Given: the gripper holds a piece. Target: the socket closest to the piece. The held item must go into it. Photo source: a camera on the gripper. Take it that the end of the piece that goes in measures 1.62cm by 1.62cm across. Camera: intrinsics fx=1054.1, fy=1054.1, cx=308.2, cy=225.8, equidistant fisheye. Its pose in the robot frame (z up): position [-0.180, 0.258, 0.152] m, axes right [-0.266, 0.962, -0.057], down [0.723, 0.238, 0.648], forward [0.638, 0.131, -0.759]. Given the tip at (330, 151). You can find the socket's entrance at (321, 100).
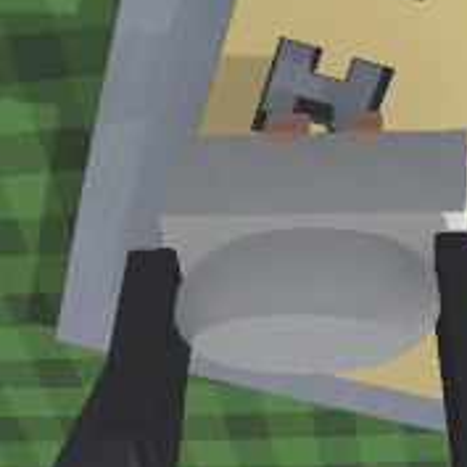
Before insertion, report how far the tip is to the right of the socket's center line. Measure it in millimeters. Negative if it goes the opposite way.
2
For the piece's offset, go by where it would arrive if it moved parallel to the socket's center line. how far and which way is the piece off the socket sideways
2 mm right
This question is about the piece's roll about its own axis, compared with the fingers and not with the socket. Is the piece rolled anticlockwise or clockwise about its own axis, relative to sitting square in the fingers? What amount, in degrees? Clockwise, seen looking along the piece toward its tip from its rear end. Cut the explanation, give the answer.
0 deg
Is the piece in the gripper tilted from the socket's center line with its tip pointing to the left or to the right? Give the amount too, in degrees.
2 deg right
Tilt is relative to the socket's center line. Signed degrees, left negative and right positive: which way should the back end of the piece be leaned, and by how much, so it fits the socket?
+2°
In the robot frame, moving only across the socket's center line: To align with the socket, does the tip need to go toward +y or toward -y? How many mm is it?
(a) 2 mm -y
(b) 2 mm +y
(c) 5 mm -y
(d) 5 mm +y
a
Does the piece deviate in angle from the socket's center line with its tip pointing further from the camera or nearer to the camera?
Further
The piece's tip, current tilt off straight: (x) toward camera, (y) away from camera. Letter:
y
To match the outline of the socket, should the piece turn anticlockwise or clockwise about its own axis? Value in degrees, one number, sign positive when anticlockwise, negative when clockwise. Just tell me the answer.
-21
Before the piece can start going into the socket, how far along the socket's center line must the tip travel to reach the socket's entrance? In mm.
13 mm
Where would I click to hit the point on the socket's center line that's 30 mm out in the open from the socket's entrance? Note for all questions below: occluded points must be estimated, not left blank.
(310, 222)
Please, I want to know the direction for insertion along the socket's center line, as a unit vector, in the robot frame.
[0.00, 0.00, -1.00]
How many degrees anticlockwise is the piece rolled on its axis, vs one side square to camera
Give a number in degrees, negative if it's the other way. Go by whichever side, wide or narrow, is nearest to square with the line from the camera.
11
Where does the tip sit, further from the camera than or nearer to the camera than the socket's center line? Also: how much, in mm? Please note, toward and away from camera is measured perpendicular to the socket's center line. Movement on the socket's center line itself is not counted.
0 mm
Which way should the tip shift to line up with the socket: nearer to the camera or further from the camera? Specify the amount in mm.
0 mm
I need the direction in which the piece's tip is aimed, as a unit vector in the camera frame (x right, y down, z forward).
[0.09, -0.51, 0.85]
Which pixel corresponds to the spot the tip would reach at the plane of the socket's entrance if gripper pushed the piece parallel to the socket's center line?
(333, 103)
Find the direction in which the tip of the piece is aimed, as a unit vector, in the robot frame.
[0.15, 0.07, -0.99]
